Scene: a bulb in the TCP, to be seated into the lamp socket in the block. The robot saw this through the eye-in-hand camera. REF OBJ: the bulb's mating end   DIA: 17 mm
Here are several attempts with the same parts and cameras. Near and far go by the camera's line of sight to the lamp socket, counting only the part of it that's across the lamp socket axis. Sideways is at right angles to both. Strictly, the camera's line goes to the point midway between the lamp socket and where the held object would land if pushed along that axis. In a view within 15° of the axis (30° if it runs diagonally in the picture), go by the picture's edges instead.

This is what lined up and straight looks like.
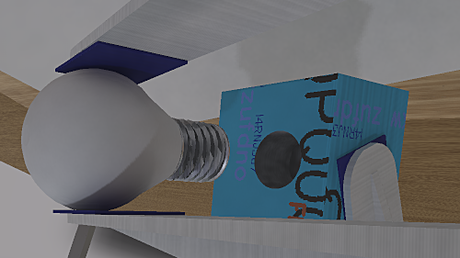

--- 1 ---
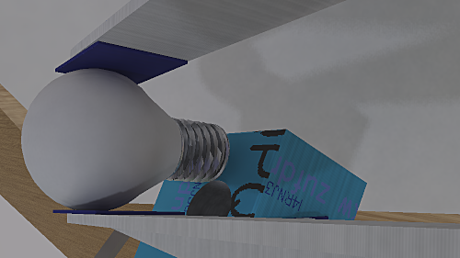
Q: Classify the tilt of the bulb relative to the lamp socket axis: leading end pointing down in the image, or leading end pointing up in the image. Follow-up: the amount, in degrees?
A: up, 18°
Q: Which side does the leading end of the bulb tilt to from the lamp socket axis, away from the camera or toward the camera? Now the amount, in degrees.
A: away, 9°
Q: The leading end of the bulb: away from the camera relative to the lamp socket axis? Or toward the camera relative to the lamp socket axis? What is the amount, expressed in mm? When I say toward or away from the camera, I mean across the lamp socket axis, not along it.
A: away, 6 mm
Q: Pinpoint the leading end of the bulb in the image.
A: [210, 153]

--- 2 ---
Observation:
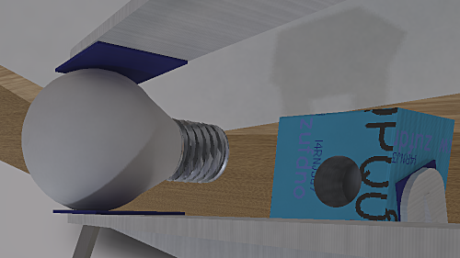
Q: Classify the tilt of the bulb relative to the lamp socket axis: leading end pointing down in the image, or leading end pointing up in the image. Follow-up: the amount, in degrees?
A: 0°
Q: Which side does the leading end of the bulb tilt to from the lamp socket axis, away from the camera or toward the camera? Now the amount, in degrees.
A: 0°
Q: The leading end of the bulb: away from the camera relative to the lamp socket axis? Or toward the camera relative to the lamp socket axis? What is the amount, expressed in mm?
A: 0 mm
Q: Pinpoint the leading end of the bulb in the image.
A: [209, 154]

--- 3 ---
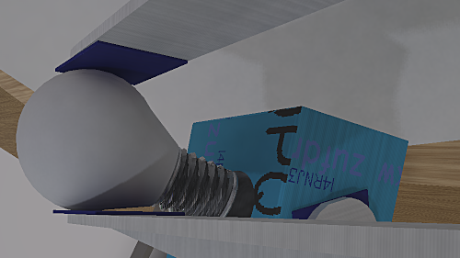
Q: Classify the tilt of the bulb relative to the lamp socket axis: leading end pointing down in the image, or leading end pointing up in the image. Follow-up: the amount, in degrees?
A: down, 12°
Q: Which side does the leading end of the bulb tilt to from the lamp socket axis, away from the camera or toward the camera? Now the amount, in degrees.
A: toward, 14°
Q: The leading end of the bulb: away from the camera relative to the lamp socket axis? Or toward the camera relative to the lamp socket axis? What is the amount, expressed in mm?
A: 0 mm
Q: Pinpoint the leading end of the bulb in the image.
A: [221, 201]

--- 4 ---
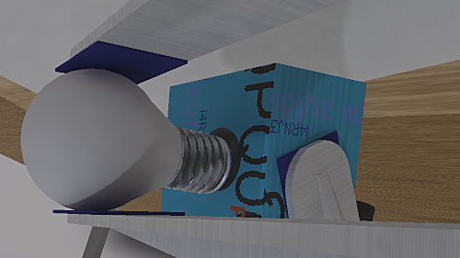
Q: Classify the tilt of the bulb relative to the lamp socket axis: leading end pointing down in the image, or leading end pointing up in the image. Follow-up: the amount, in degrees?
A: down, 5°
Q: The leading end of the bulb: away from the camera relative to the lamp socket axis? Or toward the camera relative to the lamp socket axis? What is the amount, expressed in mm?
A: toward, 1 mm
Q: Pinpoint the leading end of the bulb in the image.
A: [212, 165]

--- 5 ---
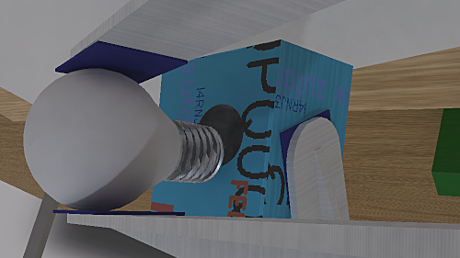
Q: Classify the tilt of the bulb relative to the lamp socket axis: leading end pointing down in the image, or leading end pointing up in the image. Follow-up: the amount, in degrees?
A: 0°
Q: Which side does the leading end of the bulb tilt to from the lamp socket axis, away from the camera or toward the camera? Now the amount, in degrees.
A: 0°
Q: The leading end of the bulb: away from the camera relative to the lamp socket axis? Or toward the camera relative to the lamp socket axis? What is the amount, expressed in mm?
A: away, 1 mm
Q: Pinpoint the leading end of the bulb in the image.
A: [203, 154]

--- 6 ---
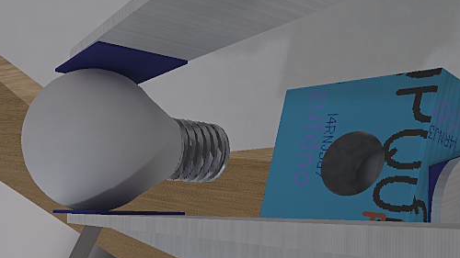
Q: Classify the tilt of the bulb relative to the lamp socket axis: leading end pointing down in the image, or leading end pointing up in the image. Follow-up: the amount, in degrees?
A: up, 9°
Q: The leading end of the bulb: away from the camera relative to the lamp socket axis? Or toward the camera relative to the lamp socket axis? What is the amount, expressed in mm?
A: away, 21 mm
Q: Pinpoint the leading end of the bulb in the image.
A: [210, 153]

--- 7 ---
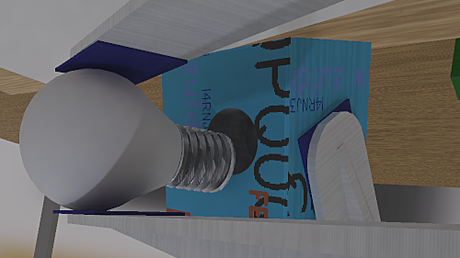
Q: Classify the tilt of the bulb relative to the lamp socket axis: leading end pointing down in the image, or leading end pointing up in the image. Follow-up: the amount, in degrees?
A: down, 15°
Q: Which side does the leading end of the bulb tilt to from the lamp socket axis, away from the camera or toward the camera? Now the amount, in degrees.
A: toward, 10°
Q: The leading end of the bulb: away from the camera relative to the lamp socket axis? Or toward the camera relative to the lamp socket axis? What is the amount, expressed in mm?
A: away, 3 mm
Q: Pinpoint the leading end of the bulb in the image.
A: [217, 163]
